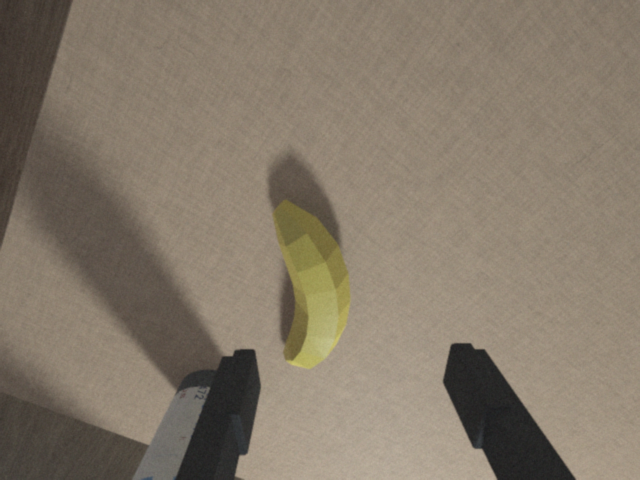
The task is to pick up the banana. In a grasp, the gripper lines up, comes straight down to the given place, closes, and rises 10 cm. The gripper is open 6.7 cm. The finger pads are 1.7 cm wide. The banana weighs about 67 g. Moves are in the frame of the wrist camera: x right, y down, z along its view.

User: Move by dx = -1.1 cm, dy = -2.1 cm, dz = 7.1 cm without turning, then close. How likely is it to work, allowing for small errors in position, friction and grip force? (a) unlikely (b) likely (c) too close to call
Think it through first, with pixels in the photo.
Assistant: Open fingertips: (265, 280) and (375, 277)
Their height above the table: 1.2 cm
Way in: clear.
The fingers overlap it by 1.8 cm from their tips.
Width at the pads: 3.6 cm
Once gripped, the pads press on it about 5° from head-on.
Weight: about 67 g
Center of mass: (314, 299), 1.5 cm horizontally from the middle of where it's gripped
The pads can hold that.
Answer: b
